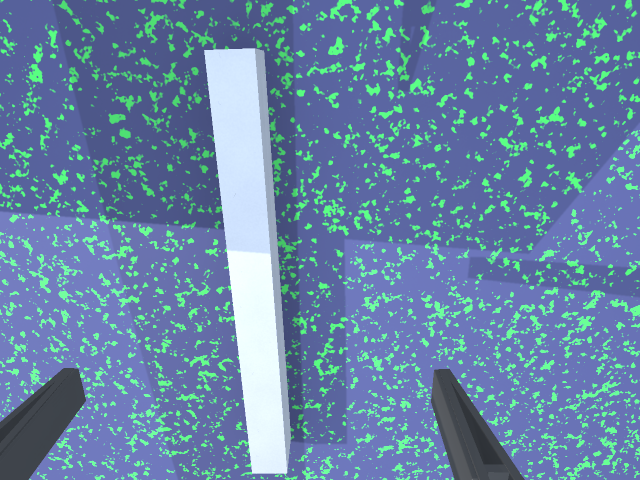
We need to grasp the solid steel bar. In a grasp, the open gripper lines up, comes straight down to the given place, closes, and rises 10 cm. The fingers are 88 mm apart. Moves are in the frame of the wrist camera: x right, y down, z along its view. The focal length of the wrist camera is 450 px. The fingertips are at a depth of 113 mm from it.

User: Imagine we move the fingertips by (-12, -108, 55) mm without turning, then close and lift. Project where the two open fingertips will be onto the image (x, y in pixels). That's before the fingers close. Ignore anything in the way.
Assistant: (128, 48) and (362, 45)

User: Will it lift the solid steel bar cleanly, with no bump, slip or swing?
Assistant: No

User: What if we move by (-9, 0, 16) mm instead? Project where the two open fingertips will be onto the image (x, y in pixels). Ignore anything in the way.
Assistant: (80, 366) and (385, 367)

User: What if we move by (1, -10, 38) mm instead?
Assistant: (147, 317) and (408, 317)

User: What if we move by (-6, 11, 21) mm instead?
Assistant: (98, 398) and (392, 399)

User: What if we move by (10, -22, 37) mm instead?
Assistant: (171, 283) and (435, 282)

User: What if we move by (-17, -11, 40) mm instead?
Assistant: (96, 314) and (353, 314)
